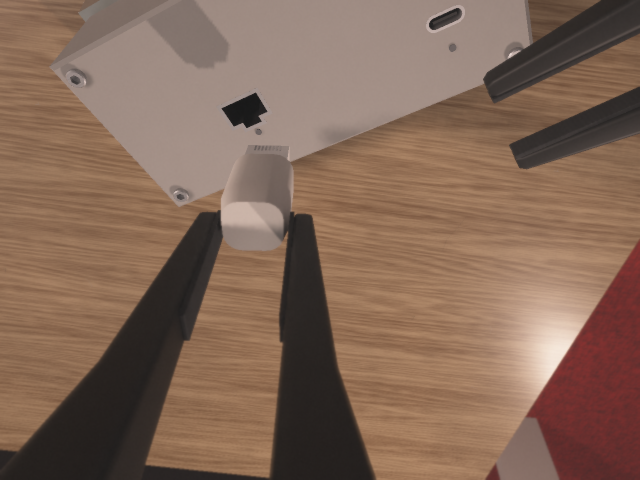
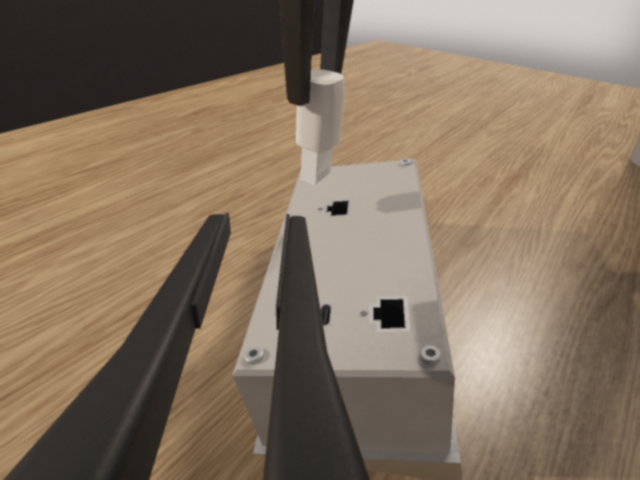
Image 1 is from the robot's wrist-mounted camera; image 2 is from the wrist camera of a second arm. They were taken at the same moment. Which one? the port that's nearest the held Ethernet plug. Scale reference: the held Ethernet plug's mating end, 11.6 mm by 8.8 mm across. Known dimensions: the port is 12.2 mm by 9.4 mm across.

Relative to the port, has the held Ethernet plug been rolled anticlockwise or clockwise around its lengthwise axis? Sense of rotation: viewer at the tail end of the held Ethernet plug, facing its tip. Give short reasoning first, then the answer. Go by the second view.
Across its tip, its midline runs from (306, 173) to (325, 180)
Matched to the port, that would run from (304, 175) to (326, 177)
So it's rolled about 26° clockwise
So: Clockwise
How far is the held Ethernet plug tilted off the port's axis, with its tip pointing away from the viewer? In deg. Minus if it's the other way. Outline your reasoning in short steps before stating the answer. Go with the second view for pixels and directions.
If it were straight, the held Ethernet plug would be seen about 64° from end-on
It's seen about 59° from end-on
Its tail end leans 64 - 59 = 5° toward the viewer, so its tip points away from the viewer
So: 5
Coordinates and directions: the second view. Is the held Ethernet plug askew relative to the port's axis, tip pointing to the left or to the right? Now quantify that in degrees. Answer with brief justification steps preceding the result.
Tip at (315, 176)
30 mm back along its center line: (320, 103)
If it were straight, that would be at (303, 101)
The difference has a component of 17.3 px to the right
At about 2.82 px/mm, that's 17.3 / 2.82 = 6.1 mm
Its tail end leans asin(6.1 / 30) = 12° that way, so its tip points to the left
So: 12 deg left
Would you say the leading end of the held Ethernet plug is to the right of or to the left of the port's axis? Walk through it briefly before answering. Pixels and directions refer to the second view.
Tip at (315, 176), port at (339, 208)
Gap along the axis ≈ 18.7 mm
Pushed straight in, it lands at (322, 216)
Its miss has a component of 18.3 px to the left
Scale that way ≈ 2.34 px/mm
Offset = 18.3 / 2.34 = 7.8 mm
So: Left
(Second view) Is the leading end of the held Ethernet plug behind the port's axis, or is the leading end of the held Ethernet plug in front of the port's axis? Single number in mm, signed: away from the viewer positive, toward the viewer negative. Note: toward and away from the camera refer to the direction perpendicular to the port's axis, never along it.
-4.3
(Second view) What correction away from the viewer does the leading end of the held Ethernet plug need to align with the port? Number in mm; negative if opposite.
4.3
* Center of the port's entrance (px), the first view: (244, 110)
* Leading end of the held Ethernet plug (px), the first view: (269, 156)
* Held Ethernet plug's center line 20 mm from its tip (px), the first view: (261, 187)
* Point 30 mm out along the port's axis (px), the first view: (236, 169)
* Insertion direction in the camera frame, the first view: [-0.04, -0.72, 0.70]
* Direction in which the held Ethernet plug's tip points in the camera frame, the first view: [0.00, -0.55, 0.84]
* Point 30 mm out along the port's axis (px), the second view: (330, 142)
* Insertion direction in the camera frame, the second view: [0.15, 0.81, 0.57]
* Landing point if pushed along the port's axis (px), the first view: (271, 121)
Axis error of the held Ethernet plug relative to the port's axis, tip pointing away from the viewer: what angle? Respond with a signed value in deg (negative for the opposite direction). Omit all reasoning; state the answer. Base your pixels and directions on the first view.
12
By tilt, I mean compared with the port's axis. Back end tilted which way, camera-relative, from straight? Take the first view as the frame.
Toward the camera.
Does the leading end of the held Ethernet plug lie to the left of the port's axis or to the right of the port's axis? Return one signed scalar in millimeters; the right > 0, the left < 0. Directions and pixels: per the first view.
8.6
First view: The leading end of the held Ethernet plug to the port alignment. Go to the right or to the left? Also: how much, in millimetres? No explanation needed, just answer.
8.6 mm left
